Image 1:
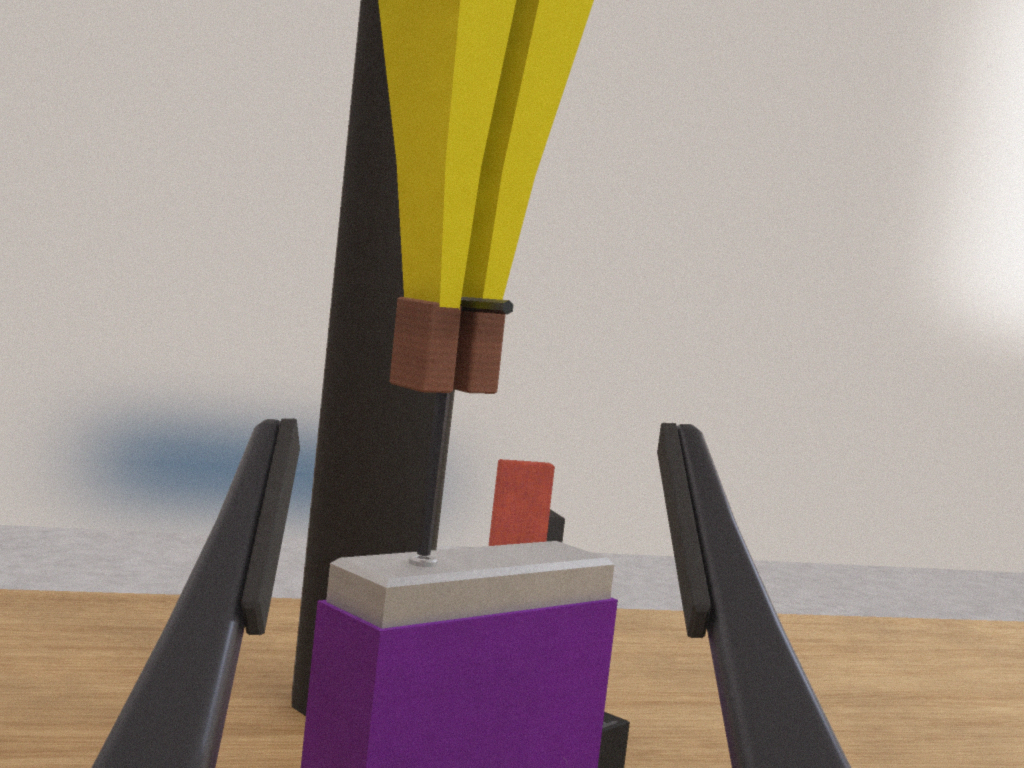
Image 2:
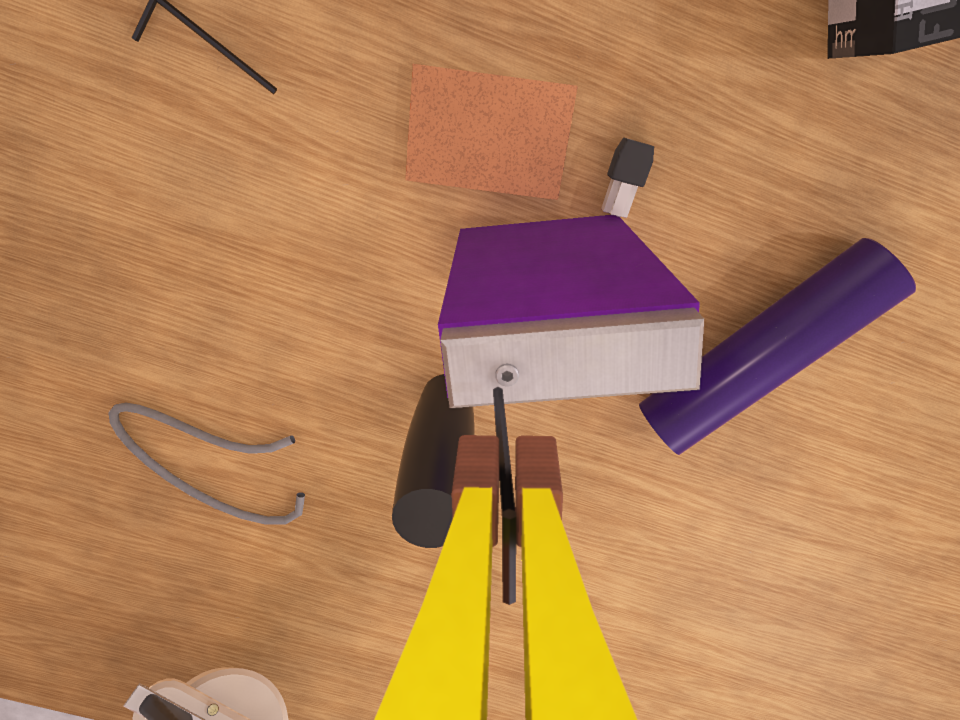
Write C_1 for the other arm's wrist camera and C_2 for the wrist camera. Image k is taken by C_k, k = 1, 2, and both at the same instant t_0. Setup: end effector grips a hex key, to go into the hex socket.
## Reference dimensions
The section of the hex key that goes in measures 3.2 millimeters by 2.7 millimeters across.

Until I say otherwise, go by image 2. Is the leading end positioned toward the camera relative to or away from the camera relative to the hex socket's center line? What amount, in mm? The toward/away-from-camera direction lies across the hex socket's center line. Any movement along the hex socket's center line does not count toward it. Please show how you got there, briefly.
Image 2: leading end at (497, 391), hex socket at (507, 376)
Image 1: leading end at (423, 554), hex socket at (423, 557)
Let g be the gap along the axis, d the offset away from image 2's camera, and s the offset to the right in image 2
s ≈ -2.8 mm
In image 2 it looks 4.1 mm out along the axis: 0.44 g + 0.9 d + 0.02 s = 4.1
In image 1 it looks 0.6 mm out along the axis: 0.97 g - 0.18 d + 0.13 s = 0.6
Solving: g = 1.7 mm, d = 3.8 mm
Final answer: Away, 3.8 mm
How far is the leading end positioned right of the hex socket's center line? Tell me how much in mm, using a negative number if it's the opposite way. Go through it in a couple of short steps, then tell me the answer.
Leading end at (497, 391), hex socket at (507, 376)
Gap along the axis ≈ 1.7 mm
Pushed straight in, it lands at (497, 388)
Its miss has a component of 9.7 px left
Scale that way ≈ 3.5 px/mm
Offset = 9.7 / 3.5 = 2.8 mm
Final answer: -2.8
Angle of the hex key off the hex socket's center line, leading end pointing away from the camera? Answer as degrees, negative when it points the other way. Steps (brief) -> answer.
If it were straight, the hex key would be seen about 28° from end-on
It's seen about 26° from end-on
Its tail end leans 28 - 26 = 2° toward the camera, so its leading end points away from the camera
Final answer: 2
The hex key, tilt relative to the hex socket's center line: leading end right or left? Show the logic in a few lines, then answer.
Leading end at (497, 391)
50 mm back along its center line: (507, 495)
If it were straight, that would be at (498, 501)
The difference has a component of 8.3 px right
At about 4.78 px/mm, that's 8.3 / 4.78 = 1.7 mm
Its tail end leans asin(1.7 / 50) = 2° that way, so its leading end points left
Final answer: Left
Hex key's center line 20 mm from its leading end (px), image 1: (434, 468)
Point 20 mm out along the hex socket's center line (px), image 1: (432, 473)
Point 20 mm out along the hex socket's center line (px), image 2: (508, 411)
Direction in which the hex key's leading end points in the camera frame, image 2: [-0.01, -0.41, 0.91]
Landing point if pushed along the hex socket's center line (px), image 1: (422, 561)
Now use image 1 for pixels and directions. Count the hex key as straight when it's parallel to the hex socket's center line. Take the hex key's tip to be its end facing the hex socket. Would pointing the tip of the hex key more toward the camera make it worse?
Yes
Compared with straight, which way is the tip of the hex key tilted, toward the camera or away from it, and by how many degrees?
Toward the camera, 2°
